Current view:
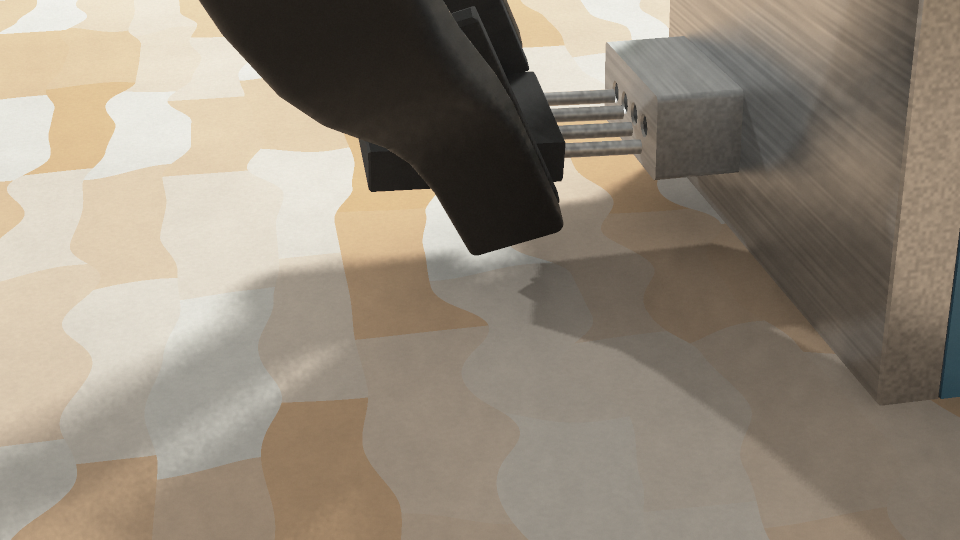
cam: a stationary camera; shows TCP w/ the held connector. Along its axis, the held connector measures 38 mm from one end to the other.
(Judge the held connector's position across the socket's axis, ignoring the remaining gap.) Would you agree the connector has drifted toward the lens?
Yes

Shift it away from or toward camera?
Away

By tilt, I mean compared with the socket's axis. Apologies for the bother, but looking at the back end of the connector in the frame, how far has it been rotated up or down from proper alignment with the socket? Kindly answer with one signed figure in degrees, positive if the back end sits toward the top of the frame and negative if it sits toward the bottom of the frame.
+2.1°

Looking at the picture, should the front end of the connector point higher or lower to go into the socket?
higher

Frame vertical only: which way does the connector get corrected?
Toward the top

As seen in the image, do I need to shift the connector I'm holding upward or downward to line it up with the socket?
upward
